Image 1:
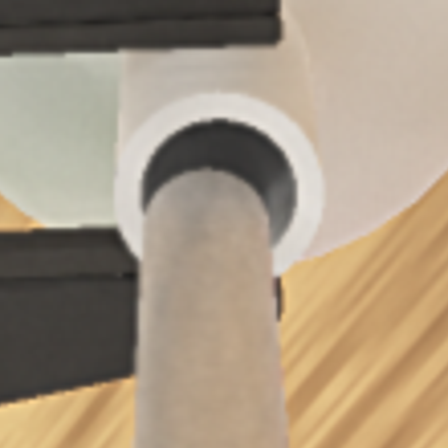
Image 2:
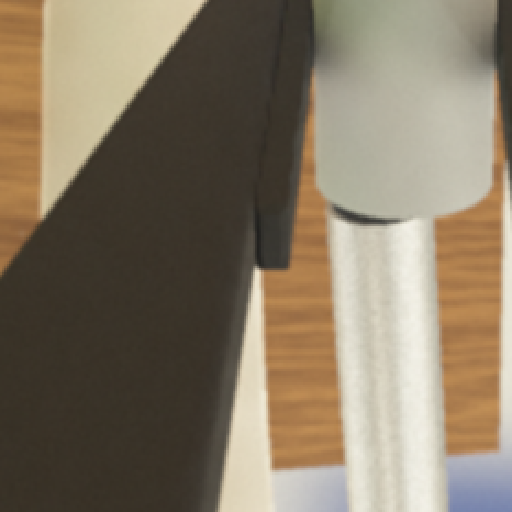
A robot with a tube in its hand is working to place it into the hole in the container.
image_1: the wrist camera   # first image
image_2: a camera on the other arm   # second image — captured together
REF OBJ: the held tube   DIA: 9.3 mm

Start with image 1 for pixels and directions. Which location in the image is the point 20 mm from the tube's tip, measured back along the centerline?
(208, 317)

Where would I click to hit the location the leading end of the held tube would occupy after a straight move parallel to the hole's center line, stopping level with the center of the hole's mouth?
(206, 223)

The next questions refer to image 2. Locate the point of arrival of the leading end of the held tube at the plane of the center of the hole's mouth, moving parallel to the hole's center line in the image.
(379, 182)

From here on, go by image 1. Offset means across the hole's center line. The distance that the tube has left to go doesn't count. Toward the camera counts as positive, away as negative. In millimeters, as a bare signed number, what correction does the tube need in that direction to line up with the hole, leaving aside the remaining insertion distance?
2.2

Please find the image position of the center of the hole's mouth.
(218, 195)

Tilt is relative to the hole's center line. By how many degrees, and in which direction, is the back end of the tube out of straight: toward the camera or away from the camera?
3°, toward the camera

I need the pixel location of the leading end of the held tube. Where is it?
(206, 231)

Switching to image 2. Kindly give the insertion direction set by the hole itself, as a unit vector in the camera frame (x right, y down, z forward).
[0.00, -0.94, -0.33]

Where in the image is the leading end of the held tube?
(379, 201)

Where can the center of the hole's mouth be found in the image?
(404, 178)

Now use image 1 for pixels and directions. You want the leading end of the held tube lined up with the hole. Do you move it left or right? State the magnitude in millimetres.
1.0 mm right

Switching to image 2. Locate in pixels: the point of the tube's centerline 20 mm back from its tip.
(391, 397)

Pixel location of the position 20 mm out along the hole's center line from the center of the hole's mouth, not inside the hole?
(403, 375)

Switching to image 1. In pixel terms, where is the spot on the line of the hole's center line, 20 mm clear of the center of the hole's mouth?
(221, 293)

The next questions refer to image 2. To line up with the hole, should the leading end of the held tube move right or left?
right

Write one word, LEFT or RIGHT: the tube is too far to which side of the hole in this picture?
LEFT
